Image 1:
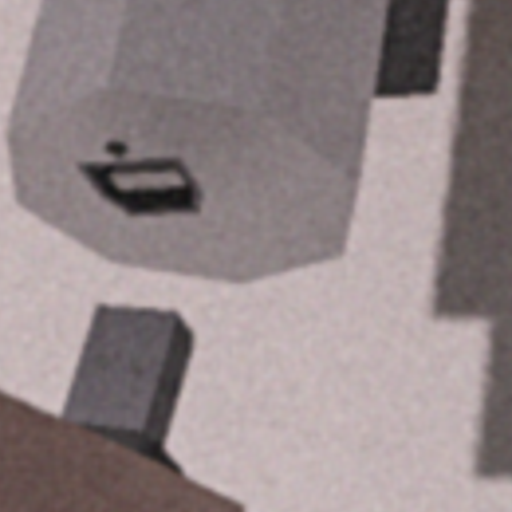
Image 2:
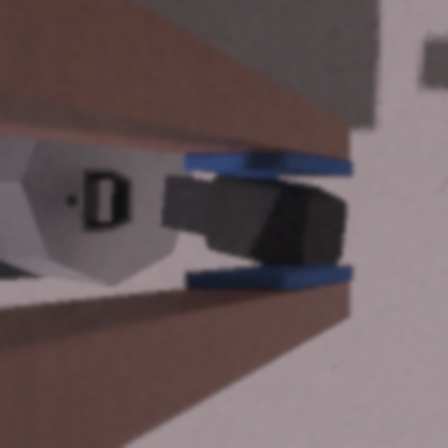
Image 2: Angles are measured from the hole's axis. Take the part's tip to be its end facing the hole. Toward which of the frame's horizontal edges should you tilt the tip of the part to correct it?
Toward the bottom edge
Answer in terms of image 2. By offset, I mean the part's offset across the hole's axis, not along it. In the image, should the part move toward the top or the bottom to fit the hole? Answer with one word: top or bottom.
bottom
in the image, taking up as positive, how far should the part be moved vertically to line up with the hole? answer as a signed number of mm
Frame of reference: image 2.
-1 mm
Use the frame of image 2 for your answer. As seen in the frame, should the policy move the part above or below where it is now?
Below
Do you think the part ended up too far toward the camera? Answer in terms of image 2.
No
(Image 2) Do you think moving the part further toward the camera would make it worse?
No
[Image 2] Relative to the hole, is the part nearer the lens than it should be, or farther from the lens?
Farther
